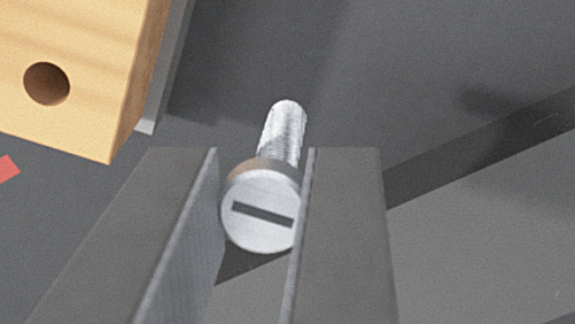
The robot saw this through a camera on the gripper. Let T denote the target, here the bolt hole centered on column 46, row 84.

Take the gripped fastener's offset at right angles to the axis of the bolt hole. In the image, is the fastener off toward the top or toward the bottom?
Bottom
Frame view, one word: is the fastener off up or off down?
down
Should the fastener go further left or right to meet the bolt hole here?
left
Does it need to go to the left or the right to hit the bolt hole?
left
